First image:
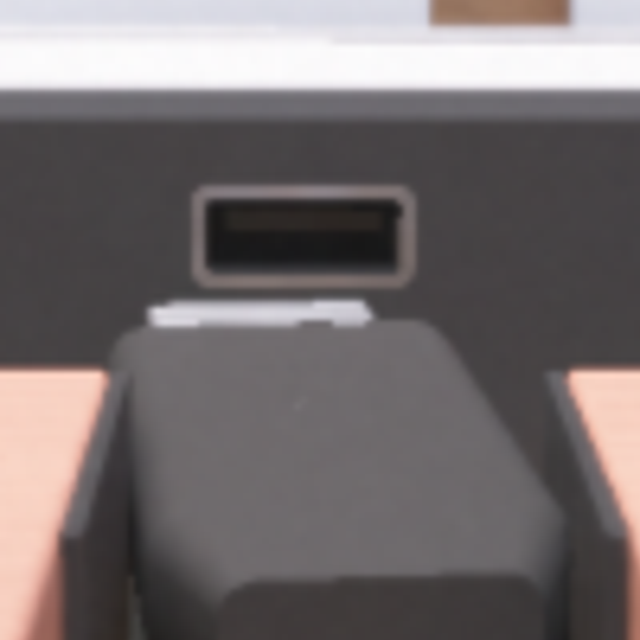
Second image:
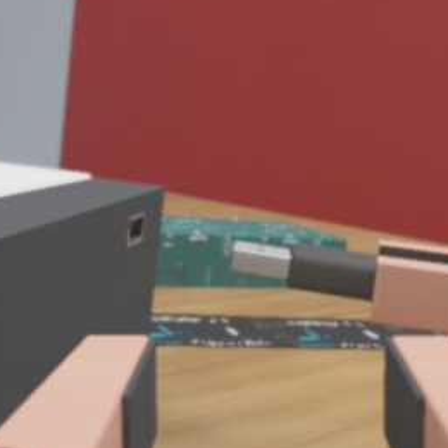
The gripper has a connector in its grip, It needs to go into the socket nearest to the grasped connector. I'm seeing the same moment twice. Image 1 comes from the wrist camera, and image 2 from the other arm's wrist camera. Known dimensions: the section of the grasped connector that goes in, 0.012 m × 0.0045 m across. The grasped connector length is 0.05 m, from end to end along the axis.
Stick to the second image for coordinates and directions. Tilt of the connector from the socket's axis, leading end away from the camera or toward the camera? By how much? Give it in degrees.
toward, 7 deg
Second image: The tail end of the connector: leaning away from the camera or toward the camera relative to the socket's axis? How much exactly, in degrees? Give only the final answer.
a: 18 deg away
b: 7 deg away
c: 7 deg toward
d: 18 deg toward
b
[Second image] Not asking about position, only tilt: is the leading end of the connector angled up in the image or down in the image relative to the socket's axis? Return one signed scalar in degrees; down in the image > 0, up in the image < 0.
-2
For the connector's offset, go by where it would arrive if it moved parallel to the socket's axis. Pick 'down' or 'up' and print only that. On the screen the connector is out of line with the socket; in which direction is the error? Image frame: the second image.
down
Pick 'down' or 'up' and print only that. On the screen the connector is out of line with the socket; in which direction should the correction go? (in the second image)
up
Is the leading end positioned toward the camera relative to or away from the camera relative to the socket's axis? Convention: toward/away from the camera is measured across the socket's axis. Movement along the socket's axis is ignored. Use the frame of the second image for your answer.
toward
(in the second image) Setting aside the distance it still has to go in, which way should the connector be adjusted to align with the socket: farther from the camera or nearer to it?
Farther
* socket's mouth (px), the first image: (303, 236)
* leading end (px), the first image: (257, 342)
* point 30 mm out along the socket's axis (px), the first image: (302, 327)
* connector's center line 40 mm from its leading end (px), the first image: (348, 565)
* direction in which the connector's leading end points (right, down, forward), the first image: [-0.10, -0.16, 0.98]
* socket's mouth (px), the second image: (136, 229)
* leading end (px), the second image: (232, 255)
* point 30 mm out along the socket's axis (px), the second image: (274, 247)
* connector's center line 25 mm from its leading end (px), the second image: (350, 274)
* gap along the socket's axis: 22 mm
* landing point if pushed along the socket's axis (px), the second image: (132, 241)
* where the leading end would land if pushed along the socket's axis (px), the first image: (263, 274)
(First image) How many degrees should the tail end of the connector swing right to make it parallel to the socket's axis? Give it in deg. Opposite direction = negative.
-6
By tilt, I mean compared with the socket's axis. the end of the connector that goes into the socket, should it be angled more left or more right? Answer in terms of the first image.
right
